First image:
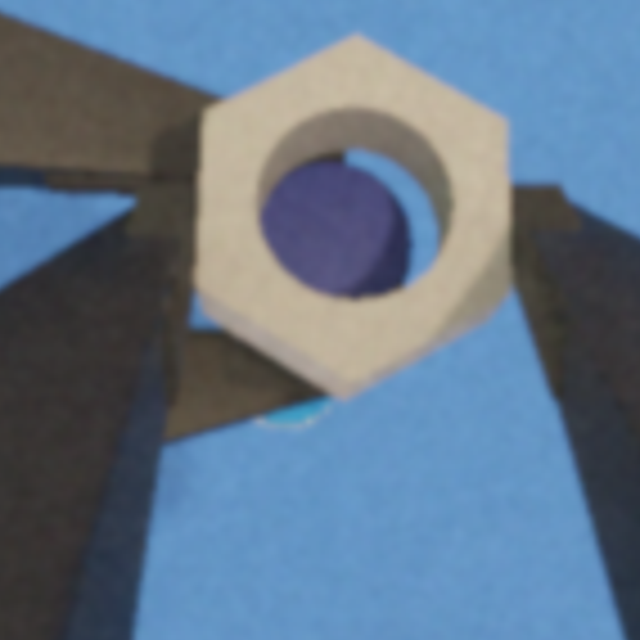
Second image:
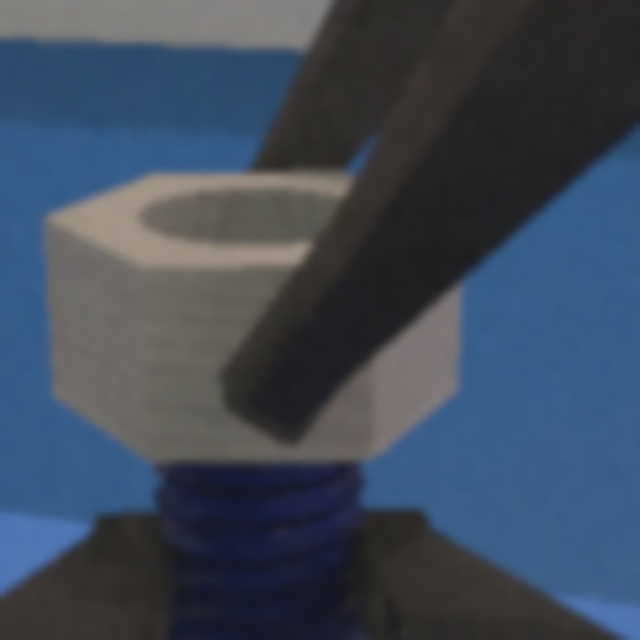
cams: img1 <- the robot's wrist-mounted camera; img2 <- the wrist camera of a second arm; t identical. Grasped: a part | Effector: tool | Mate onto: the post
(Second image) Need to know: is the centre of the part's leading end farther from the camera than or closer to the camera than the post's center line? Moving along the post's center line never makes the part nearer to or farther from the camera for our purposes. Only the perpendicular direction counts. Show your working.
The second image: leading end at [255, 396], post at [258, 410]
The first image: leading end at [347, 237], post at [331, 240]
Let g be the gap along the axis, d the offset away from the second image's camera, and s the offset to the right in the second image
s ≈ -0.3 mm
In the second image it looks 1.3 mm out along the axis: 0.95 g + 0.32 d = 1.3
In the first image it looks 1.6 mm across the axis (right is positive): 0.96 d + 0.29 s = 1.6
Solving: g = 0.8 mm, d = 1.8 mm
Answer: Farther
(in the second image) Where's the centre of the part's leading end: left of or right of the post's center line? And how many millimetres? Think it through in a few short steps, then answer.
Leading end at [255, 396], post at [258, 410]
Gap along the axis ≈ 0.8 mm
Pushed straight on, it lands at [255, 404]
Its miss has a component of 3.6 px left
Scale that way ≈ 10.97 px/mm
Offset = 3.6 / 10.97 = 0.3 mm
Answer: 0.3 mm left
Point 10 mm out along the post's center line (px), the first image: [338, 220]
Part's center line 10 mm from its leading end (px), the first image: [351, 217]
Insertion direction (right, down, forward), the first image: [-0.06, 0.33, 0.94]
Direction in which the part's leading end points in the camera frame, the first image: [-0.02, 0.33, 0.94]
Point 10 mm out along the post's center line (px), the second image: [258, 303]
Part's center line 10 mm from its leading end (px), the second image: [254, 291]
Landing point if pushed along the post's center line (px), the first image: [346, 238]
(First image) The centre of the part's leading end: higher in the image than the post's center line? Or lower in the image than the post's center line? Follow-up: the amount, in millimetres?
0.2 mm higher
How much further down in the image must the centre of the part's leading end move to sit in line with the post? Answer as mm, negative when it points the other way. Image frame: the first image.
0.2
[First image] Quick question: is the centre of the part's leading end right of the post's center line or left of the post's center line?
Right
